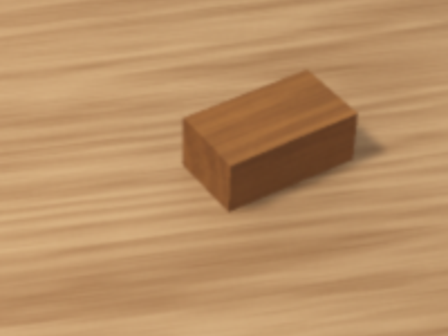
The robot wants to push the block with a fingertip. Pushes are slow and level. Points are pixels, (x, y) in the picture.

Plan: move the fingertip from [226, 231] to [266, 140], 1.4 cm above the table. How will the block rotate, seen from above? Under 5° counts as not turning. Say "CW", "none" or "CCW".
CW
